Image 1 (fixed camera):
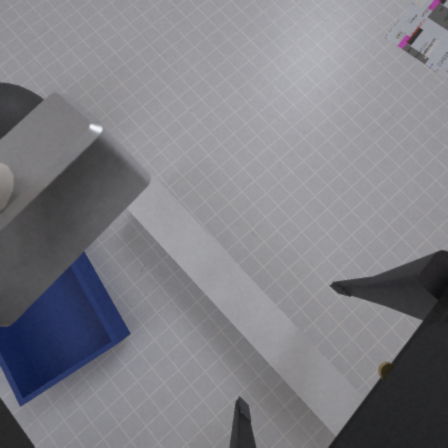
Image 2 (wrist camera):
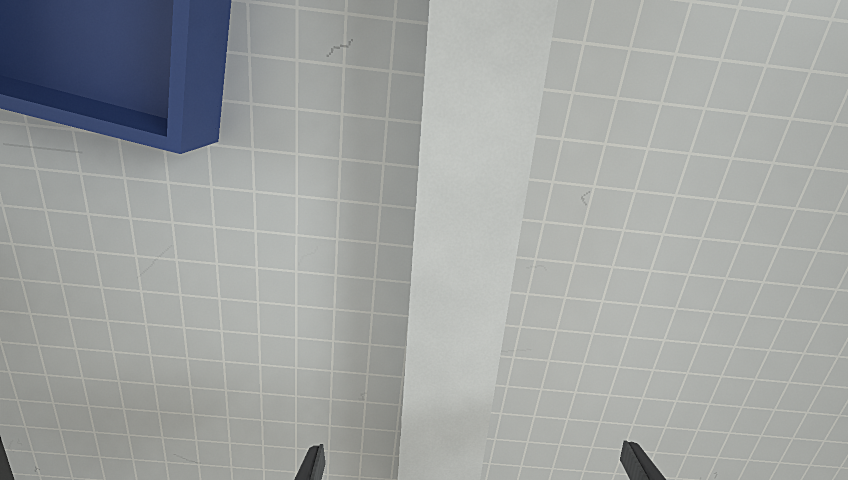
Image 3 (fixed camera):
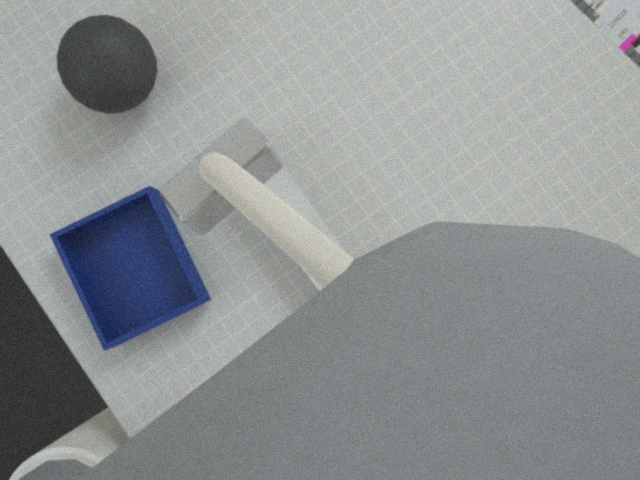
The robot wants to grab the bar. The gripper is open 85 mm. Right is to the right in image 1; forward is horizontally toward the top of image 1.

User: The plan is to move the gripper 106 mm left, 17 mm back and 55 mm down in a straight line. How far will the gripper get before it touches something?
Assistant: About 61 mm
